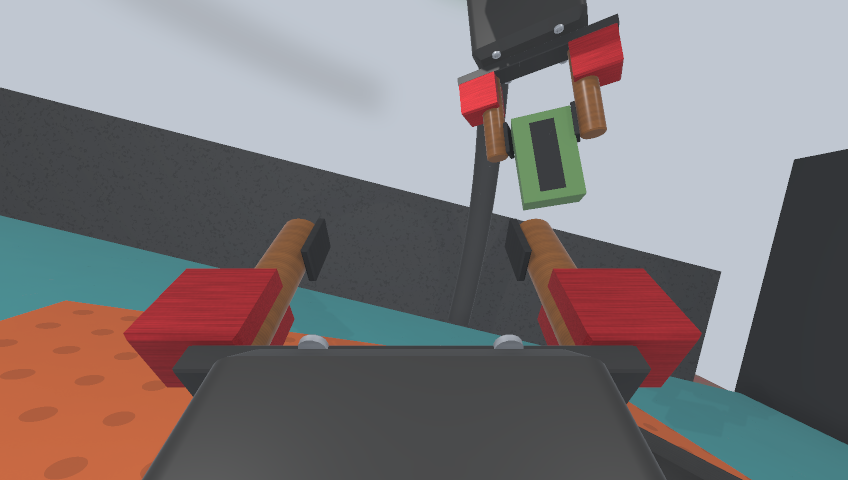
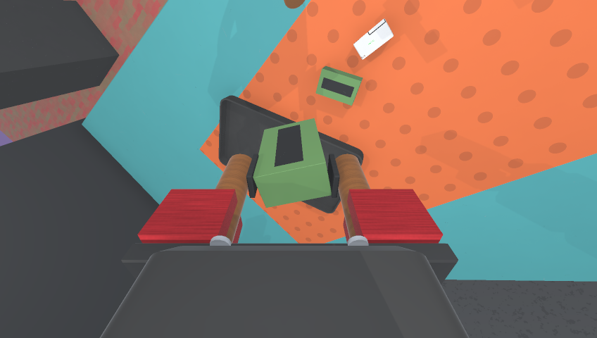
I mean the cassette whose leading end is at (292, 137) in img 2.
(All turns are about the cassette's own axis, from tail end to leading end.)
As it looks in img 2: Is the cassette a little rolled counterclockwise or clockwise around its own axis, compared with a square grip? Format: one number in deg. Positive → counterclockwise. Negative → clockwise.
13

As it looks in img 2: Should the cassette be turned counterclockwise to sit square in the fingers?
no

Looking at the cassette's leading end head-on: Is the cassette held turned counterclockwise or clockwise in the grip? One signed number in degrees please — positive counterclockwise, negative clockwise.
-13

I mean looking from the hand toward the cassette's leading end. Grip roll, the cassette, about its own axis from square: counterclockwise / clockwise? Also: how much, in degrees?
counterclockwise, 13°
